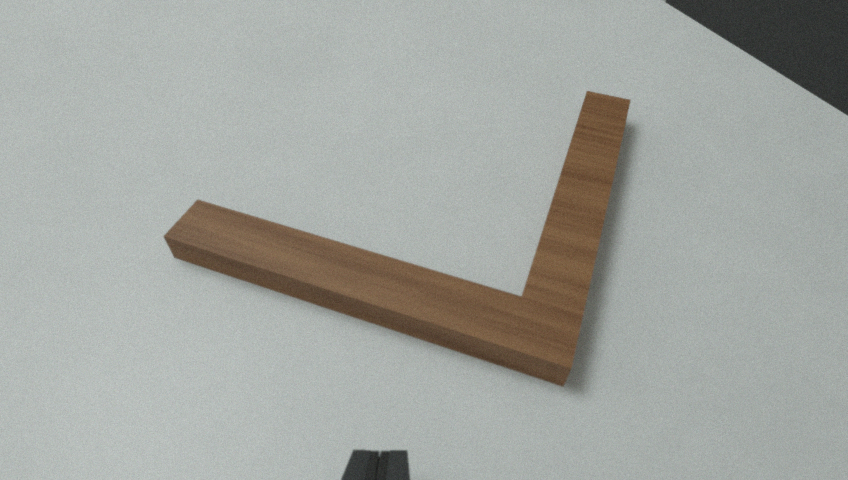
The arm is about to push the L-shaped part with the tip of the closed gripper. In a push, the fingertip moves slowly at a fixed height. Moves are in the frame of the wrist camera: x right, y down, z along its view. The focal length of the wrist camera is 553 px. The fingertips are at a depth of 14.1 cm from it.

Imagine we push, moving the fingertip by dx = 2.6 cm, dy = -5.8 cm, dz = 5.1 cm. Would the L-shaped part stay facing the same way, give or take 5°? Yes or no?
Yes

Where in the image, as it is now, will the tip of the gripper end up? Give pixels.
[466, 248]

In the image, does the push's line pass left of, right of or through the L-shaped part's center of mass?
Through it
